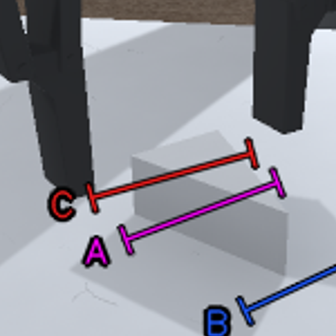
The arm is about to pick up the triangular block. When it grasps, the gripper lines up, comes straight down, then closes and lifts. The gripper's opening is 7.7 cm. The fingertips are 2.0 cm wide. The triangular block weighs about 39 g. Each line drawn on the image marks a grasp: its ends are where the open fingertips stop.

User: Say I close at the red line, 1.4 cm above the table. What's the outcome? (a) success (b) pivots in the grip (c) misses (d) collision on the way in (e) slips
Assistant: a
